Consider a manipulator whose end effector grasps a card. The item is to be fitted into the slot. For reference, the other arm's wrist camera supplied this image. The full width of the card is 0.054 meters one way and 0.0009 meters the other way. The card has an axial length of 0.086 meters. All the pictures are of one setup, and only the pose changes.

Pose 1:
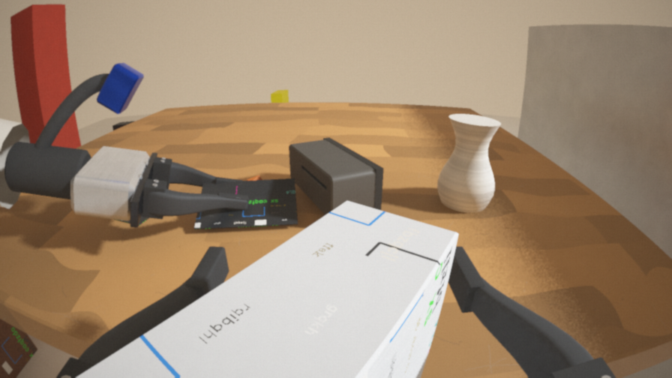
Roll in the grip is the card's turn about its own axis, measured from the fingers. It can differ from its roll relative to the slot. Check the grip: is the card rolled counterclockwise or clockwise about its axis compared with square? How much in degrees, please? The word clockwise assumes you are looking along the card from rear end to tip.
Clockwise, 21°
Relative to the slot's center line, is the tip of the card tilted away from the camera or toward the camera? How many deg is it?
Toward, 15°

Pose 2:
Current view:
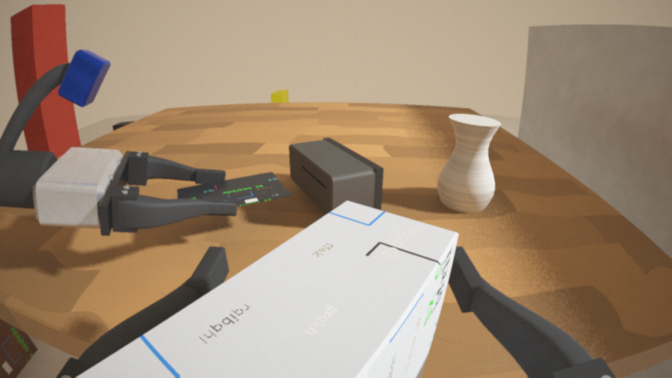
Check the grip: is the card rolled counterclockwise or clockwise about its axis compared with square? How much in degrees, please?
0°
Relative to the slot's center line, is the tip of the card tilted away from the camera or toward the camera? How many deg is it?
0°

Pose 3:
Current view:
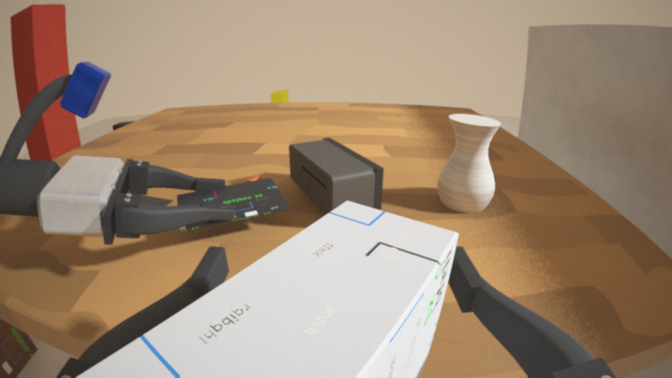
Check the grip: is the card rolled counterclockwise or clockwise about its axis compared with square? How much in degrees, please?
Clockwise, 6°
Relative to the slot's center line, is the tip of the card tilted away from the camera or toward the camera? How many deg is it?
0°

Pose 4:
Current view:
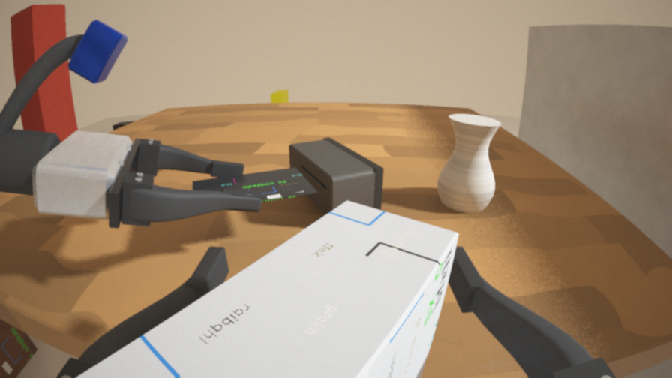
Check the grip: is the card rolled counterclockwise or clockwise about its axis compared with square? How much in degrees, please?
0°
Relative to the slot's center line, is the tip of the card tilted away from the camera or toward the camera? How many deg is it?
Toward, 2°

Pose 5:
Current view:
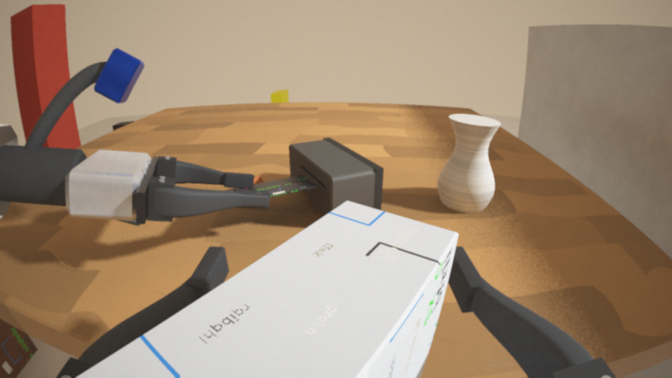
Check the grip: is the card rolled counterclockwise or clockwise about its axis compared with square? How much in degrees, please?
Counterclockwise, 6°
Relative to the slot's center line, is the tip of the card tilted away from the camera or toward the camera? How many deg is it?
Toward, 7°

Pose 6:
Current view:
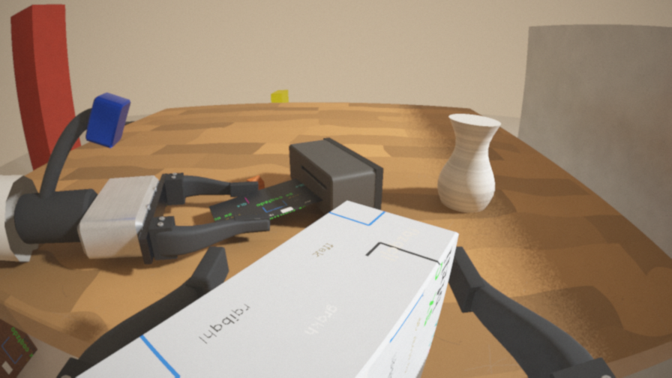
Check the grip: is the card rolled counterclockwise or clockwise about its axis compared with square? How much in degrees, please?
0°
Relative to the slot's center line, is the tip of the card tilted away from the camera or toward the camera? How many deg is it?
Away, 1°

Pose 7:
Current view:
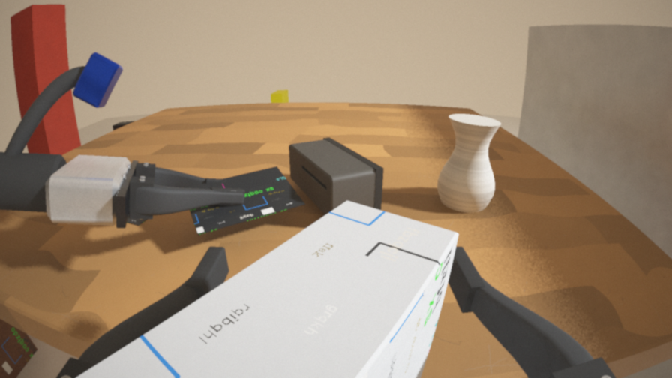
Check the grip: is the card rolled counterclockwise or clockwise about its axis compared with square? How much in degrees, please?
Clockwise, 23°
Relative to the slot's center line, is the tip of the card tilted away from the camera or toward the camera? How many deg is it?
Away, 7°

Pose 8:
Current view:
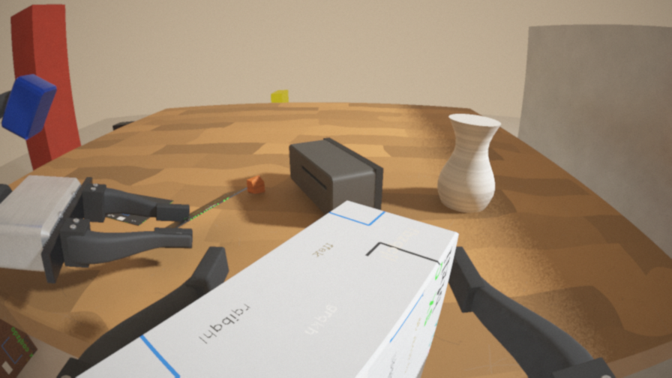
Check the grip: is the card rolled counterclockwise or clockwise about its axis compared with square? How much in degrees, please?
Counterclockwise, 21°
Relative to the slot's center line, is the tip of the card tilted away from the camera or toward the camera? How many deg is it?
Away, 14°
